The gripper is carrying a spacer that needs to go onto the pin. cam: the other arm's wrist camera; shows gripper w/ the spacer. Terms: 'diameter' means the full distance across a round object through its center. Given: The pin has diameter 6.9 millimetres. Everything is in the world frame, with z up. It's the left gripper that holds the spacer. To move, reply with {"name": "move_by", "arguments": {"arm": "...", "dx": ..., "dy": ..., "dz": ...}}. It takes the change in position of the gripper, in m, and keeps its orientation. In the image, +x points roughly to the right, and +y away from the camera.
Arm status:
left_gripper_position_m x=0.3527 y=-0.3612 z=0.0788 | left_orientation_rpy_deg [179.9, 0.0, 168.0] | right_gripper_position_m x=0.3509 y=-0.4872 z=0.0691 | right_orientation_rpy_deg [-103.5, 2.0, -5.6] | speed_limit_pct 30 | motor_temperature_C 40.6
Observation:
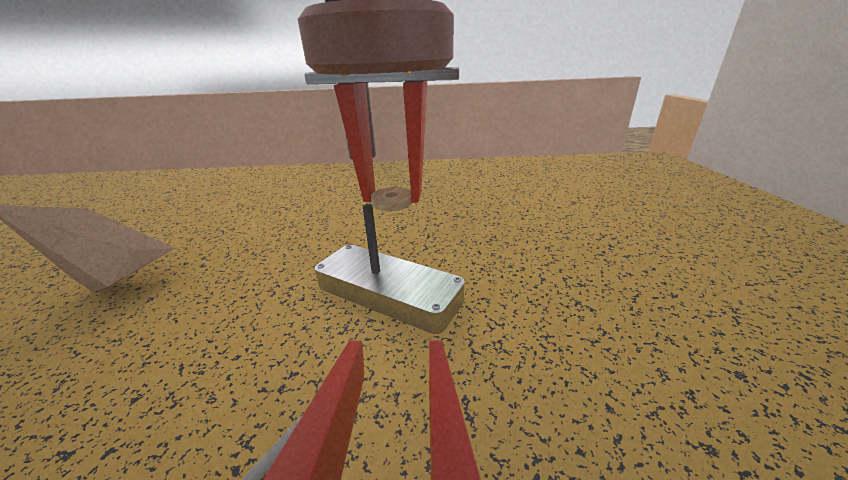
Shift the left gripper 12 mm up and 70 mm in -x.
{"name": "move_by", "arguments": {"arm": "left", "dx": -0.0700, "dy": 0.0000, "dz": 0.0120}}
